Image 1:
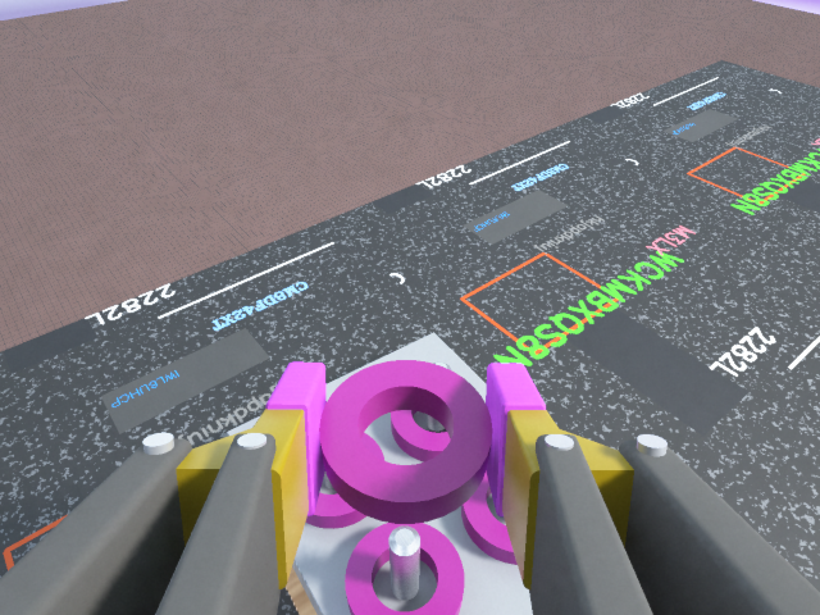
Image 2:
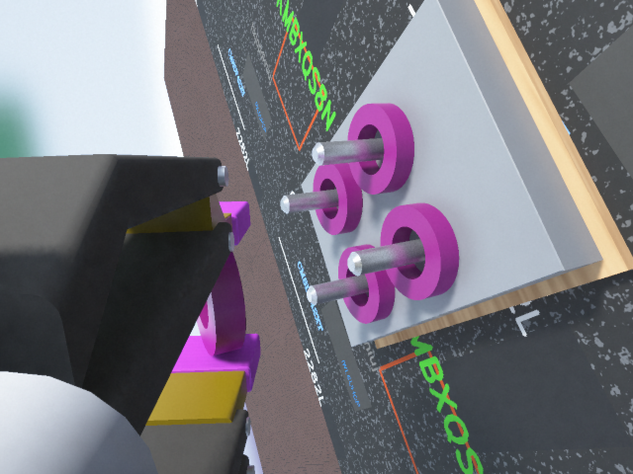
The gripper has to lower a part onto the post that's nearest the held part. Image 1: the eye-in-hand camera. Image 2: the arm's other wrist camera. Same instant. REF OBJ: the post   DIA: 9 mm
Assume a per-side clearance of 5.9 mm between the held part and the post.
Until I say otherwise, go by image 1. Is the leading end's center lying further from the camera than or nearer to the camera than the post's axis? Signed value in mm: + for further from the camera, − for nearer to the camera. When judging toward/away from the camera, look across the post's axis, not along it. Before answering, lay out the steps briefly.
Image 1: leading end at [405, 446], post at [404, 537]
Image 2: leading end at [228, 290], post at [351, 264]
Let g be the gap along the axis, d the offset away from image 1's camera, and s the offset to the right in image 1
s ≈ 0.5 mm
In image 1 it looks 19.1 mm out along the axis: 0.44 g + 0.9 d = 19.1
In image 2 it looks 39.8 mm out along the axis: 0.88 g + 0.45 d - 0.17 s = 39.8
Solving: g = 46.0 mm, d = -1.2 mm
Answer: -1.2
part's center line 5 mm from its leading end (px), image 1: [405, 433]
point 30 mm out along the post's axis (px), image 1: [403, 480]
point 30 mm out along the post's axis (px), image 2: [274, 280]
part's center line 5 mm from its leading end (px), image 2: [212, 293]
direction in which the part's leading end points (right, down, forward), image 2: [0.90, -0.15, 0.42]
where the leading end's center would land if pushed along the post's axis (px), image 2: [352, 264]
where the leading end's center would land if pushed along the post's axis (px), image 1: [406, 542]
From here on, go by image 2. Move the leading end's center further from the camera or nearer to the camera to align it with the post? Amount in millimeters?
1.4 mm further
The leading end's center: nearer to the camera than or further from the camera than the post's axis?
nearer
